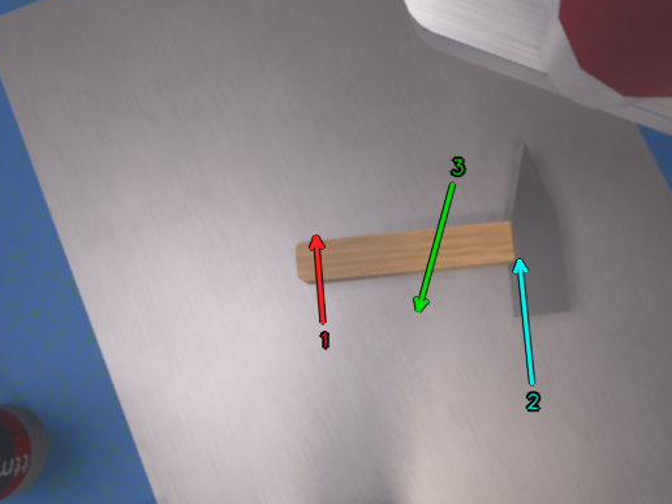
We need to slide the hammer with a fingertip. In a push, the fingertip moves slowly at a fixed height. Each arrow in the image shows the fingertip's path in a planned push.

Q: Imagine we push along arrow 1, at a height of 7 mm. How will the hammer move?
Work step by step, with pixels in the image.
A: The push goes from [322, 322] to [316, 237].
In the image, it goes mostly up.
The center of mass is at [522, 247].
The push's line passes left of the center of mass.
Pushing up, left of the center of mass, turns it clockwise.
Answer: It slides, and turns clockwise by about 15° (seen from above).
